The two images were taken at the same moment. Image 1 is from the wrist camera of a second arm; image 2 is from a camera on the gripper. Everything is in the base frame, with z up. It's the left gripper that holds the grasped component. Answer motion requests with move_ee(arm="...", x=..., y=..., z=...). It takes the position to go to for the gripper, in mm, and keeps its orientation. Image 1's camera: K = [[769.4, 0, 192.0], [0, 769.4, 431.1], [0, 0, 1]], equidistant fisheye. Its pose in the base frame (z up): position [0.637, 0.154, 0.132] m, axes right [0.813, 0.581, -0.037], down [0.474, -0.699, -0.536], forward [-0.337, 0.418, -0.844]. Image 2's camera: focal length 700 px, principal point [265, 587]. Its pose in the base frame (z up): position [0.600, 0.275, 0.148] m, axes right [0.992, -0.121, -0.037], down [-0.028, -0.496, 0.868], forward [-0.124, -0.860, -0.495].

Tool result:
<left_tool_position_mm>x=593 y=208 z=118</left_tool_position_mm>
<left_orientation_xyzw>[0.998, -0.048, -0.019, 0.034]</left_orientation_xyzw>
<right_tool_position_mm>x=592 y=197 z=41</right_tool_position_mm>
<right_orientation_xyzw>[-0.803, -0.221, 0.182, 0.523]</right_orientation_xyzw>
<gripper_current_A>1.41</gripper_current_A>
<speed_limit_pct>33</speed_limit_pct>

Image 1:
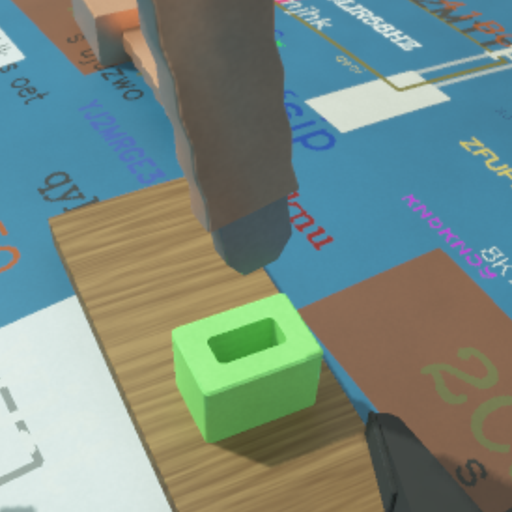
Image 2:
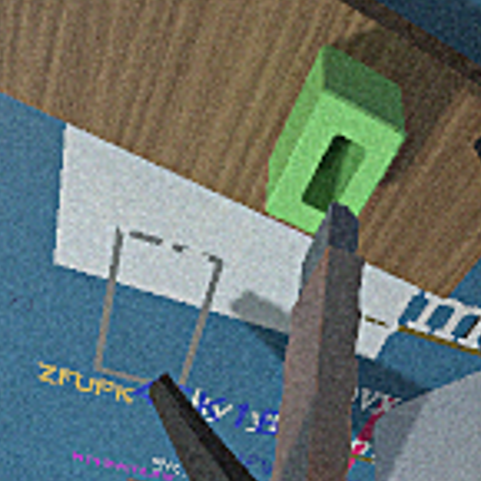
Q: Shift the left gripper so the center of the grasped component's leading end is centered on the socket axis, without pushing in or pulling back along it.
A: move_ee(arm="left", x=593, y=206, z=118)
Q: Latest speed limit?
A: 33%
